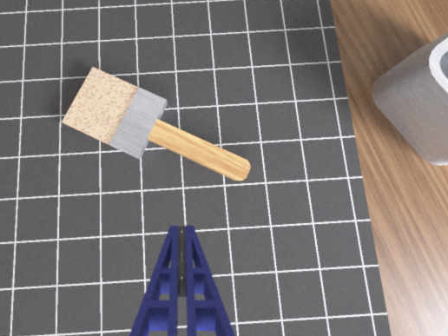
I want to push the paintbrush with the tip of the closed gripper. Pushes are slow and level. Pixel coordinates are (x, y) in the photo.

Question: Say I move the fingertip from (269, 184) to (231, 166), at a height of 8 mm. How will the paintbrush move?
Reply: It slides along with almost no turn.
